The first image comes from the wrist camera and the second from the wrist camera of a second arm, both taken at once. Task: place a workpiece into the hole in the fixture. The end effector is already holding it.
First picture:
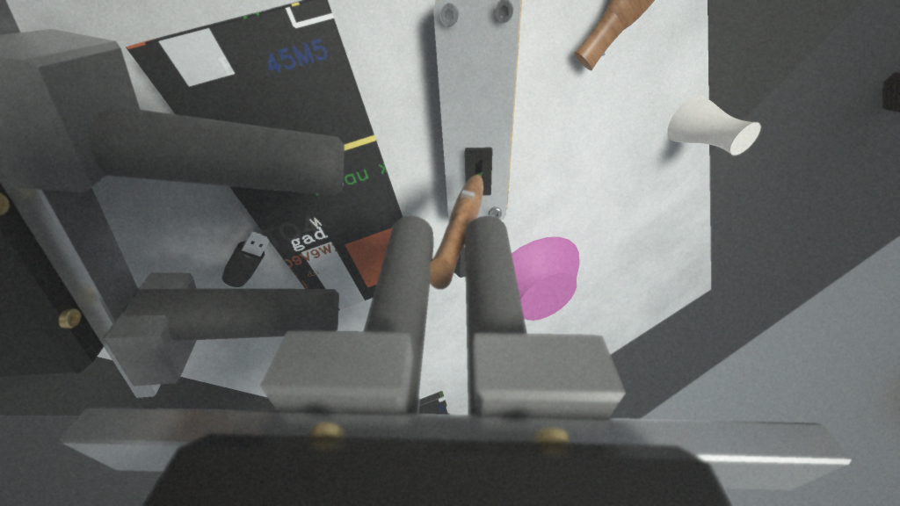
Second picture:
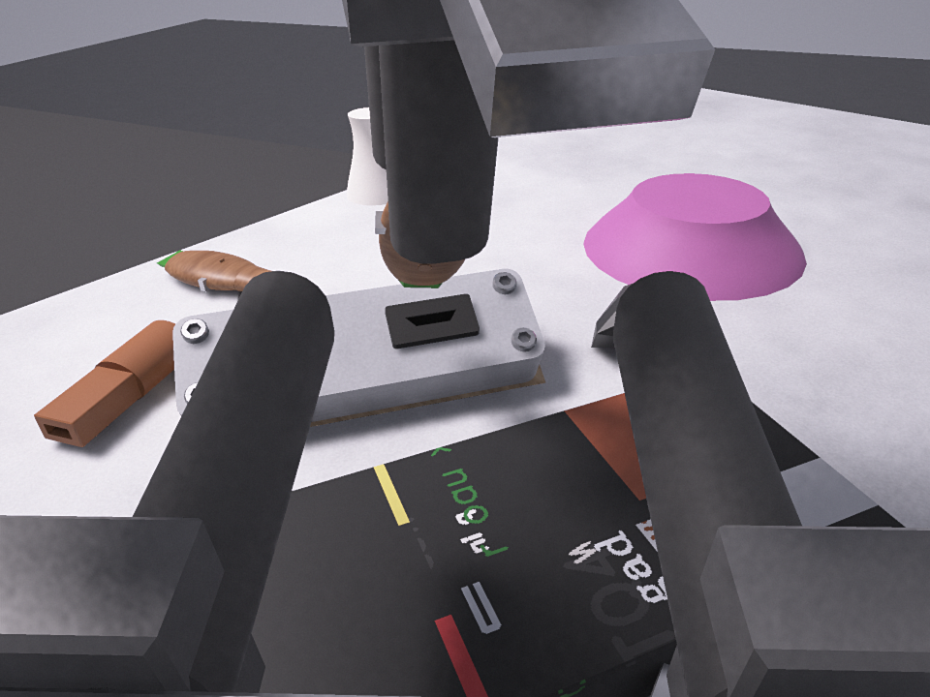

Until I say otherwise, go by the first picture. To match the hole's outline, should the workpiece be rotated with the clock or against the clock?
against
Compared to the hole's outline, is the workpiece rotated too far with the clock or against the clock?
with
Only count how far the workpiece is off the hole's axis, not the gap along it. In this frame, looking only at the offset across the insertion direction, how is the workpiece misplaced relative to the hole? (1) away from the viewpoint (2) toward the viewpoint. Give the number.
2
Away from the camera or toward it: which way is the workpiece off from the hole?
toward
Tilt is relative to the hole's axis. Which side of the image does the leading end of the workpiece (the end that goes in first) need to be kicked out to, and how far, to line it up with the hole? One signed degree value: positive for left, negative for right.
8°
